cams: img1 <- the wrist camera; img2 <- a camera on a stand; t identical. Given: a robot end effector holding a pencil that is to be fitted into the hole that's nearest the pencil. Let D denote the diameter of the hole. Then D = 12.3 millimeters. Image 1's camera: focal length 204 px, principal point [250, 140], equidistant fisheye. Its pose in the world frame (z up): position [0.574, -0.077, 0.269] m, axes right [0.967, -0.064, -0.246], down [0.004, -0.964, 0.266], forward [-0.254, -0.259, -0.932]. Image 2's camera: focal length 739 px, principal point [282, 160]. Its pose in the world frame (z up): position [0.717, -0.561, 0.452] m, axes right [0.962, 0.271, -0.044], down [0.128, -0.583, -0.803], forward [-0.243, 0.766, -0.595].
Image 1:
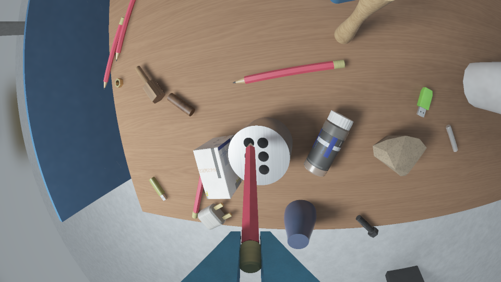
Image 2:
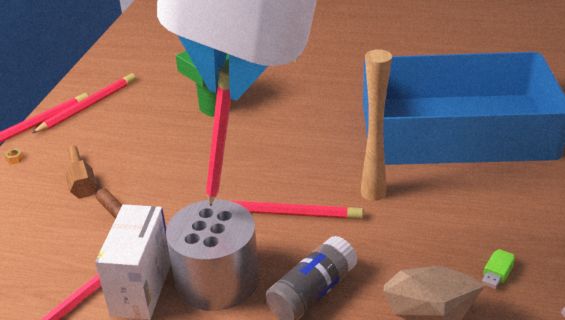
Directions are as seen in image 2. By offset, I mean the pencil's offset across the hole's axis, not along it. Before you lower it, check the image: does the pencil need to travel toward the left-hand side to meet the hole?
Yes
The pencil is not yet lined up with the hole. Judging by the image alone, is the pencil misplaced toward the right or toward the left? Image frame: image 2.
Toward the right
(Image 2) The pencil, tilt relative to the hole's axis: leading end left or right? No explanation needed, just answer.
left
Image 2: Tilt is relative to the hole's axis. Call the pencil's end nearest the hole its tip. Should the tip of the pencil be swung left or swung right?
It should be swung right.
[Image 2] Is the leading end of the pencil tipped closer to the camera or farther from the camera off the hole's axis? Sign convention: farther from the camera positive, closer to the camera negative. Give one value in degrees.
13
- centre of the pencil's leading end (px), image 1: [250, 142]
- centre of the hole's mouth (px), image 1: [248, 142]
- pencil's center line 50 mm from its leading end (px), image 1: [250, 166]
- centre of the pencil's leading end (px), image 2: [210, 205]
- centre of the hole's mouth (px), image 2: [206, 213]
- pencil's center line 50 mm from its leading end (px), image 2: [215, 165]
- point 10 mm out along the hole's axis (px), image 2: [205, 203]
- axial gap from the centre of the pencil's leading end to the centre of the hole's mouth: 6.9 mm
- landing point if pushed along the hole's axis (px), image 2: [211, 212]
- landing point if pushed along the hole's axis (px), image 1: [252, 141]
